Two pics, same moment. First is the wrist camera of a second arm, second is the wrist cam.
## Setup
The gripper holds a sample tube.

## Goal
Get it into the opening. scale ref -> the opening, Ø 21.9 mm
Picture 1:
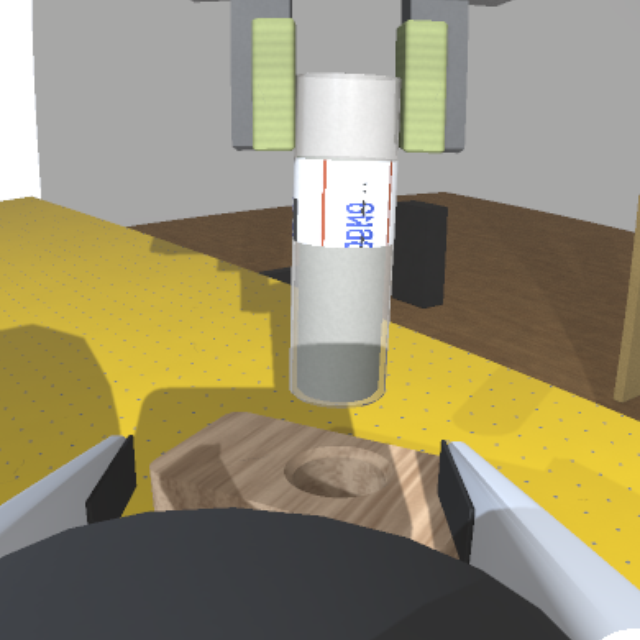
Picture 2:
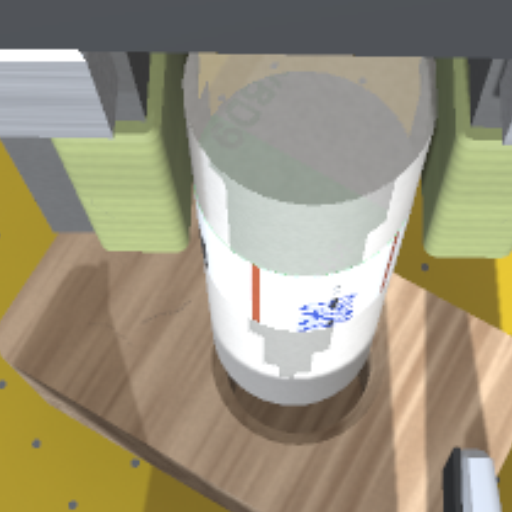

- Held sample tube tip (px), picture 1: (337, 392)
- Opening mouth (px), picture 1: (339, 470)
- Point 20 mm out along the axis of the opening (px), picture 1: (340, 391)
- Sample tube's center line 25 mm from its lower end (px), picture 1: (341, 282)
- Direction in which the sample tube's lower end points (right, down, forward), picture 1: [-0.03, 0.93, 0.38]
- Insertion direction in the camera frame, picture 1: [0.00, 0.91, 0.42]
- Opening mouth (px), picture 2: (298, 356)
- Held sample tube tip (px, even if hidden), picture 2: (292, 327)
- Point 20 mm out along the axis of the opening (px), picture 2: (298, 322)
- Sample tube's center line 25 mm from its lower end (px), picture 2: (297, 264)
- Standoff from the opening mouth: 19.9 mm
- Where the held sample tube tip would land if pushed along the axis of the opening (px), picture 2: (293, 360)
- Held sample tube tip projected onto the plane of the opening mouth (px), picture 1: (336, 471)
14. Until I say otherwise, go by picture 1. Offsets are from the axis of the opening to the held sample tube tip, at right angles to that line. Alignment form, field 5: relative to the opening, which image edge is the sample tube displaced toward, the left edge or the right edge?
Left edge
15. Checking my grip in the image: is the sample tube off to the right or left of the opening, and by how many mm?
Left, 0.7 mm
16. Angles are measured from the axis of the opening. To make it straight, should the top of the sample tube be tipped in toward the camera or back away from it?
It should be tipped 2 degrees in toward the camera.
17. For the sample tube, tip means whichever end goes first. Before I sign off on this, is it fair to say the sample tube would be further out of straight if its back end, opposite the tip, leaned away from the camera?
Yes
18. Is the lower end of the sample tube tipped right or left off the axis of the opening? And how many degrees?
1 degree left
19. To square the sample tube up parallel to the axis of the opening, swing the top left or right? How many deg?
1 degree left
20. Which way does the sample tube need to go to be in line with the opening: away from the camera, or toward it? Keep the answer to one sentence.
It needs to go away from the camera.
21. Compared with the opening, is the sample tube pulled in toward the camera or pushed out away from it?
Pulled in
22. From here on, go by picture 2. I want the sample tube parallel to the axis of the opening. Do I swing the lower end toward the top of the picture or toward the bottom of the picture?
Up
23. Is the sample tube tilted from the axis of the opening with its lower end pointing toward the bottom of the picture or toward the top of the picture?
Down
